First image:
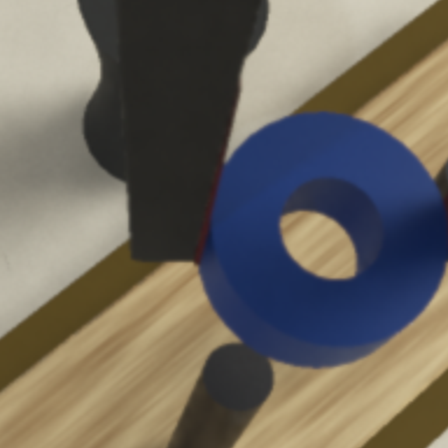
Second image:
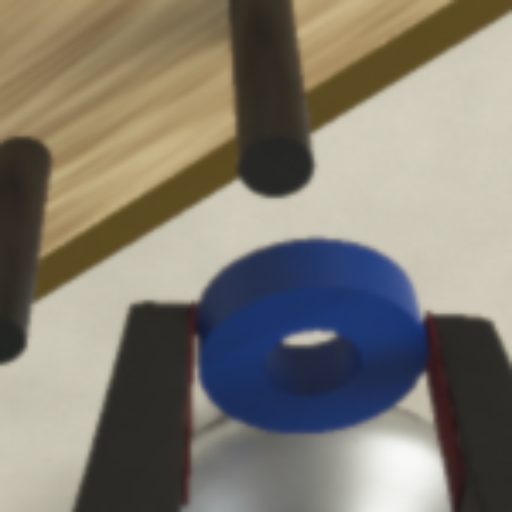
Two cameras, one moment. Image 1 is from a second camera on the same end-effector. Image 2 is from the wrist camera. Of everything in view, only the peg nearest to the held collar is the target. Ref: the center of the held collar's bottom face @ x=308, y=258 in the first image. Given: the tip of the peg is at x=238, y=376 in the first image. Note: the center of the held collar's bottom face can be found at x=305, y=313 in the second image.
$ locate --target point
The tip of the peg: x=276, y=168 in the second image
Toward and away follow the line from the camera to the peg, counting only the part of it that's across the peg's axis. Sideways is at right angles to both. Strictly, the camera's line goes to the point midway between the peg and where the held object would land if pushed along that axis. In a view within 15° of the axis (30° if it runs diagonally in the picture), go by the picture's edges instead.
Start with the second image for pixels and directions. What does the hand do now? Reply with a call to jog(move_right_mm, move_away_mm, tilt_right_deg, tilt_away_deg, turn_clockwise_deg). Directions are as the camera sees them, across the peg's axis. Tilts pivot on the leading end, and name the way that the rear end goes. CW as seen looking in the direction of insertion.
jog(-1.8, 1.8, -1, -5, 0)
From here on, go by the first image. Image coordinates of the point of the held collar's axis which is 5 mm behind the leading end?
x=324, y=238
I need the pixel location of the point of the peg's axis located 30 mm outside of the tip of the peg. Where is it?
x=296, y=274
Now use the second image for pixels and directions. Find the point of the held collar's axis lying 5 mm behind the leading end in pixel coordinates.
x=310, y=347
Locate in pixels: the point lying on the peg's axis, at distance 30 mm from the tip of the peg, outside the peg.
x=291, y=325
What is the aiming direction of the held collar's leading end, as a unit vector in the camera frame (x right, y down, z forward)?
[-0.04, -0.62, 0.78]
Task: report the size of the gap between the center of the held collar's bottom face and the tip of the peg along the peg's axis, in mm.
30 mm
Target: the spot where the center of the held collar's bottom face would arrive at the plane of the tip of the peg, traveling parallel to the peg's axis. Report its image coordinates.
x=288, y=156
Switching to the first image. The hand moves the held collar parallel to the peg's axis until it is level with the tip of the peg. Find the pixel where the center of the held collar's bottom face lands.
x=248, y=363
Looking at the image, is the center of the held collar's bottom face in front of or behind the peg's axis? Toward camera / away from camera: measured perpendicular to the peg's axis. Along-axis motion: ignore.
Behind
